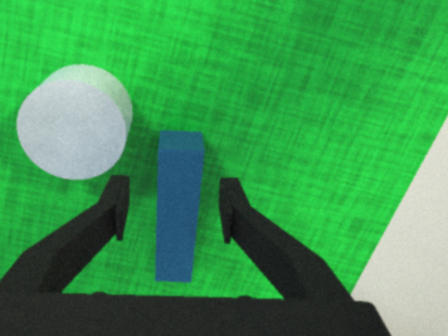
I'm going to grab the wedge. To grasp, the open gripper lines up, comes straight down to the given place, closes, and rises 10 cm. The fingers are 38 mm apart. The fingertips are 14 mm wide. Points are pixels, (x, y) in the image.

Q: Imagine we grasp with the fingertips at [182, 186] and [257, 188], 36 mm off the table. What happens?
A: The fingers miss it, and close on air.
